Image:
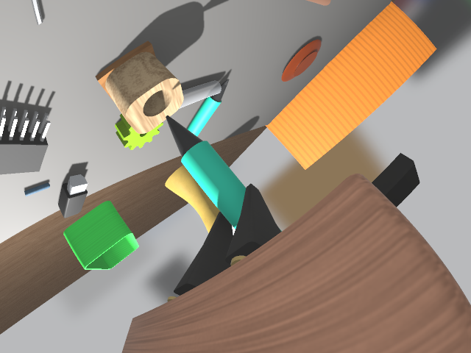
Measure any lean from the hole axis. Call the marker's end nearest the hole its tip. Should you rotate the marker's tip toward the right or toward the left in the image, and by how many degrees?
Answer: Toward the left, 2°
